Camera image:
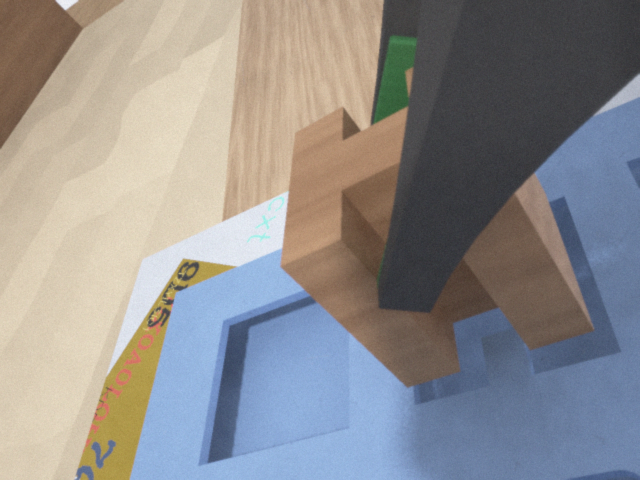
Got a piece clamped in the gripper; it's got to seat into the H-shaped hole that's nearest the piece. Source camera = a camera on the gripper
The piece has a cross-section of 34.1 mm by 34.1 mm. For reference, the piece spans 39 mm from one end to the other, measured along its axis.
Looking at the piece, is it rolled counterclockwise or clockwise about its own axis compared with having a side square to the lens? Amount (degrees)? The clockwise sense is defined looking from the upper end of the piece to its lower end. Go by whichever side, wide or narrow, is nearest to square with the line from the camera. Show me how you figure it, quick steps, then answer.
Across its lower end, its midline runs from (401, 314) to (567, 254)
Square to the camera, that would run from (407, 335) to (554, 234)
So it's rolled about 19° clockwise
Answer: 19 degrees clockwise

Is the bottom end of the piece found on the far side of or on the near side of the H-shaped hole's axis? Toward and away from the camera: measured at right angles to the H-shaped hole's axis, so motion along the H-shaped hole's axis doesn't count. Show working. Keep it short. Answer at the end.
Lower end at (479, 286), H-shaped hole at (492, 296)
Gap along the axis ≈ 8.6 mm
Pushed straight in, it lands at (495, 309)
Its miss has a component of 12.1 px to the near side
Scale that way ≈ 3.98 px/mm
Offset = 12.1 / 3.98 = 3.0 mm
Answer: Near side

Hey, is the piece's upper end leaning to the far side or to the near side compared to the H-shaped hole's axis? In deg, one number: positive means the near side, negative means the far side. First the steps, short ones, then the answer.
Lower end at (479, 286)
30 mm back along its center line: (405, 185)
If it were straight, that would be at (409, 188)
The difference has a component of 4.5 px to the far side
At about 3.81 px/mm, that's 4.5 / 3.81 = 1.2 mm
Its upper end leans asin(1.2 / 30) = 2° that way, so its lower end points to the near side
Answer: -2

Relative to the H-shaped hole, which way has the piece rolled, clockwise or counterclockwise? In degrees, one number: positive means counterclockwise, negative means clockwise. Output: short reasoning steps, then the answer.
Across its lower end, its midline runs from (401, 314) to (567, 254)
Matched to the H-shaped hole, that would run from (401, 313) to (567, 255)
So it's rolled about 1° counterclockwise
Answer: 1
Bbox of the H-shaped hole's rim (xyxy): [403, 201, 614, 397]
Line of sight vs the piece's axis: 42 degrees
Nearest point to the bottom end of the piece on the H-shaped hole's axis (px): (476, 273)
